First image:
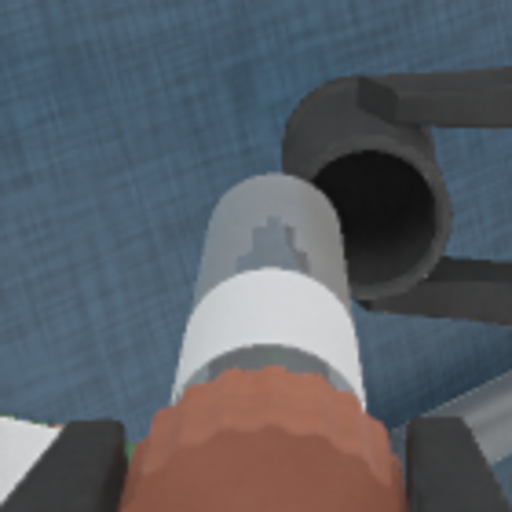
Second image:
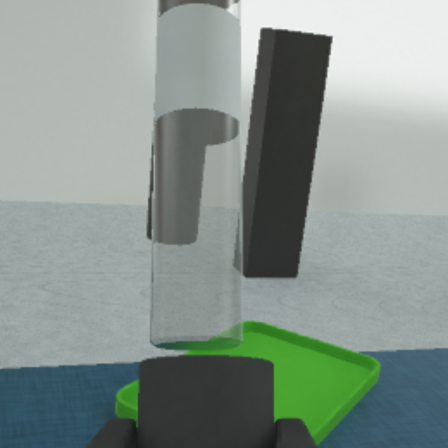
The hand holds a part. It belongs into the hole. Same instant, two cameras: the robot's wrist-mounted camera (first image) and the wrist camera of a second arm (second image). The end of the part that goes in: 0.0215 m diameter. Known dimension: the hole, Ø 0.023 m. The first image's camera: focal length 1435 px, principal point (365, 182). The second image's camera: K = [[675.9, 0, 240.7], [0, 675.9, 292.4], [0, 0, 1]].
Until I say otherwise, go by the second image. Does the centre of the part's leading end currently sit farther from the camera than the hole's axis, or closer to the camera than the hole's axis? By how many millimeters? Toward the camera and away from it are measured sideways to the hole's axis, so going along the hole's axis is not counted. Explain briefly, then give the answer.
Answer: The second image: leading end at (196, 346), hole at (206, 362)
The first image: leading end at (274, 237), hole at (368, 219)
Let g be the gap along the axis, d the offset away from the second image's camera, and s the offset to the right in the second image
s ≈ -2.4 mm
In the second image it looks 3.8 mm out along the axis: 0.99 g - 0.11 d = 3.8
In the first image it looks -15.5 mm across the axis (right is positive): -0.98 d + 0.22 s = -15.5
Solving: g = 5.5 mm, d = 15.3 mm
Final answer: farther, 15.3 mm
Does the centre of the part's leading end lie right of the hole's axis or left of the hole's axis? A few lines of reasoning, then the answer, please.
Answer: Leading end at (196, 346), hole at (206, 362)
Gap along the axis ≈ 5.5 mm
Pushed straight in, it lands at (195, 369)
Its miss has a component of 11.1 px left
Scale that way ≈ 4.56 px/mm
Offset = 11.1 / 4.56 = 2.4 mm
Final answer: left
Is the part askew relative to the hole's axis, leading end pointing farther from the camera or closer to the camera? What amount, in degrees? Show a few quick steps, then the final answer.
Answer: Leading end at (196, 346)
50 mm back along its center line: (197, 144)
If it were straight, that would be at (198, 145)
The difference has a component of 1.2 px closer to the camera
At about 1.71 px/mm, that's 1.2 / 1.71 = 0.7 mm
Its back end leans asin(0.7 / 50) = 1° that way, so its leading end points farther from the camera
Final answer: farther, 1 degree
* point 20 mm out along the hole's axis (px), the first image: (374, 251)
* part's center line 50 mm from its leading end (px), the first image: (270, 340)
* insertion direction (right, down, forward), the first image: [-0.04, -0.22, 0.97]
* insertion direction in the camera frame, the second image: [0.00, 0.98, -0.21]
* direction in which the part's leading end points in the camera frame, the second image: [0.00, 0.98, -0.20]
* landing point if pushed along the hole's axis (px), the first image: (275, 229)
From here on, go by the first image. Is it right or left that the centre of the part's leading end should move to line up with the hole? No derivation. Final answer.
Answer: right
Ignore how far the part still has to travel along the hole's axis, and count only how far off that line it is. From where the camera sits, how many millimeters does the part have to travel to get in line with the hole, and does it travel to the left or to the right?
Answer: 15.4 mm, to the right
